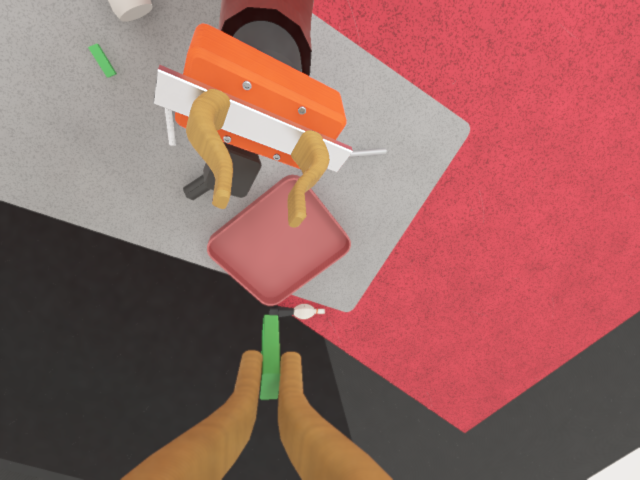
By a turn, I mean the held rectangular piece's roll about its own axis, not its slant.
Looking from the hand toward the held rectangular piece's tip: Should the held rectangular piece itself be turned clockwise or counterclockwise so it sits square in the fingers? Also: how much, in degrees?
Counterclockwise, 1°
